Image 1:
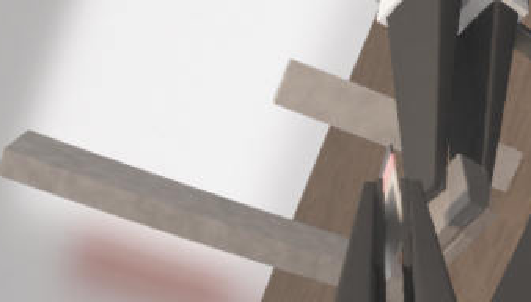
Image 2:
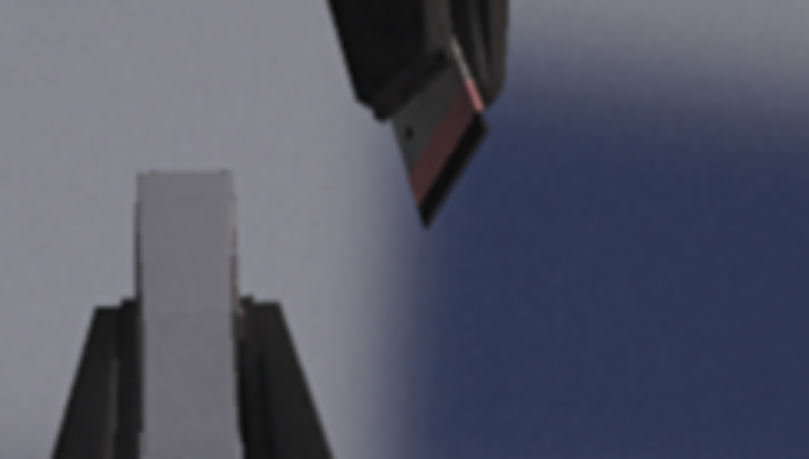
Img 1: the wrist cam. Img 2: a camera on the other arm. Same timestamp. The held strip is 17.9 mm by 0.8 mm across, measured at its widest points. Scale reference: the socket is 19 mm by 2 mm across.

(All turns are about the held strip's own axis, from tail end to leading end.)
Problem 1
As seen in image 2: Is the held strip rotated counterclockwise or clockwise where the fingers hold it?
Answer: counterclockwise

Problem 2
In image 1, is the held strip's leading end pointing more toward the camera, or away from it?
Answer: away
